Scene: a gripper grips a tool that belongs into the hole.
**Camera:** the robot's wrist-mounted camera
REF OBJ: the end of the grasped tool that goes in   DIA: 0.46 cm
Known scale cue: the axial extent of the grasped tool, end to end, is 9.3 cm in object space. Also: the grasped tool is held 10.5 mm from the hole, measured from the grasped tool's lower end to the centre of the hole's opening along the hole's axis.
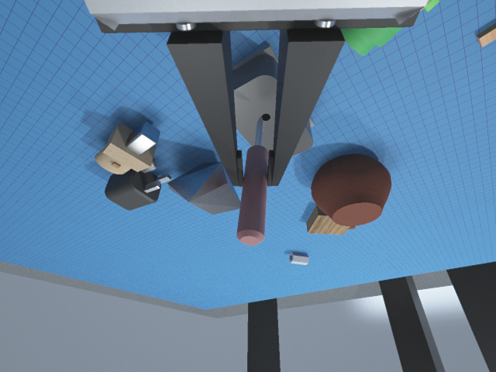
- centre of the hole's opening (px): (265, 117)
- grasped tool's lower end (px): (261, 116)
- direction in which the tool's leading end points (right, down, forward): [0.08, -0.77, 0.63]
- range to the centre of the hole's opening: 19.8 cm
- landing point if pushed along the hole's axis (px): (260, 106)
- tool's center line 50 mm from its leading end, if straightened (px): (262, 174)

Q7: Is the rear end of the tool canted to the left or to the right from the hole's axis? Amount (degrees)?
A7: left, 4 degrees

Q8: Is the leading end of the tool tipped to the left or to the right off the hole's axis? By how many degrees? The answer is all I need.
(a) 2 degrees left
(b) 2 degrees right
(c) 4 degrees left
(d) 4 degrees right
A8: d

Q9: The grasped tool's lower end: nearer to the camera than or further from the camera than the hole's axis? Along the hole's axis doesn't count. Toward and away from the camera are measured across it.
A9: nearer

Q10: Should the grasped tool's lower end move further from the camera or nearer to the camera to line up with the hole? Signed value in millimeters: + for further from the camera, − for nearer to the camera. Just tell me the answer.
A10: 9.6

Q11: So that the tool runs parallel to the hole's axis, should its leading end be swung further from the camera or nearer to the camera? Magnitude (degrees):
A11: nearer, 4 degrees

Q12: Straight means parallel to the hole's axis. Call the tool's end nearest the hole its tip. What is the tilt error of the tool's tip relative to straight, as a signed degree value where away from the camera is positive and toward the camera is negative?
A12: +4°
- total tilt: 5 degrees
